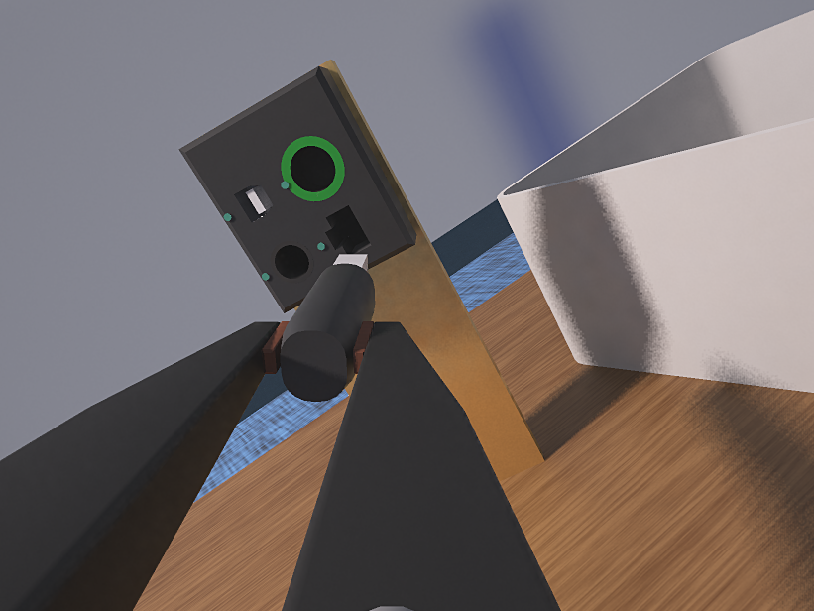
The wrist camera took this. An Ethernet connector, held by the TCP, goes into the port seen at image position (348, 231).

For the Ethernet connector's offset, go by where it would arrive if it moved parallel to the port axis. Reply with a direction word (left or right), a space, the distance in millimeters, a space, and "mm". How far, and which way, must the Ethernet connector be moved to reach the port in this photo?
left 3.9 mm
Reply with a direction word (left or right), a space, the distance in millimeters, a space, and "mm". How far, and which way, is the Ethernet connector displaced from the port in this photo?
right 3.9 mm
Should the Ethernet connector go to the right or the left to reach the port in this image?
The left
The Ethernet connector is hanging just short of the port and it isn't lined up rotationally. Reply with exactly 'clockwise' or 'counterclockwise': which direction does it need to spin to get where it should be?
counterclockwise
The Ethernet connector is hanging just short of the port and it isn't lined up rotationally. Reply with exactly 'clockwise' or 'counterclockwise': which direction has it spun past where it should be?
clockwise
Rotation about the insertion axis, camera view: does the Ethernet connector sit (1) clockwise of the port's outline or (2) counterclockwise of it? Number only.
1
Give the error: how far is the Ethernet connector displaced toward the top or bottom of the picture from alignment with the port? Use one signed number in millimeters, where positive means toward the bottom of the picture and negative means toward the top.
+7.0 mm
